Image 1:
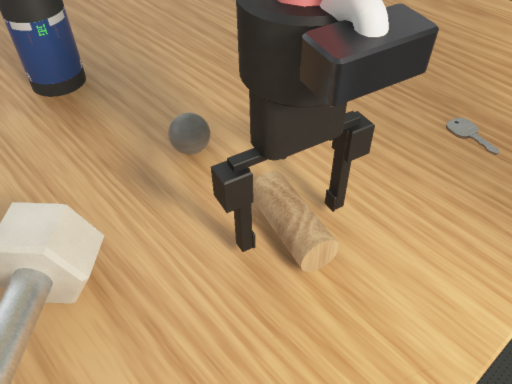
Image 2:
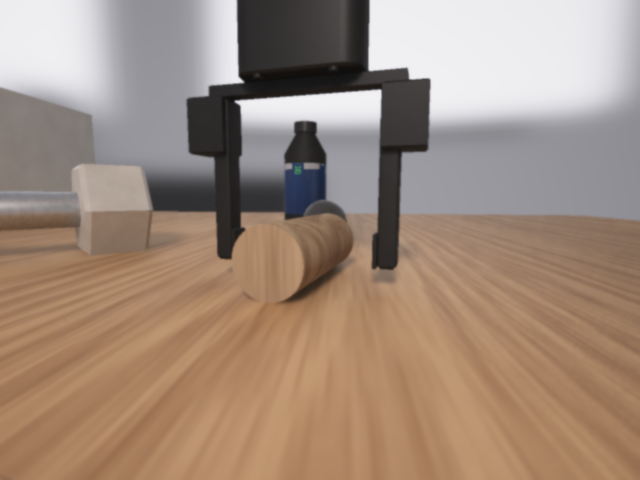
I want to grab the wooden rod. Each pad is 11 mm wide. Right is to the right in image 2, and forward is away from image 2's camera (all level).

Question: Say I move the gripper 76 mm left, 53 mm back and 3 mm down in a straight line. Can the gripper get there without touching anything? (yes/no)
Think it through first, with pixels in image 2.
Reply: Path of the gripper's tip: [303, 262] to [69, 300]
Height above the table: 9 mm to 6 mm
After 31 mm, a finger hits the wooden rod at [320, 257].
Answer: no
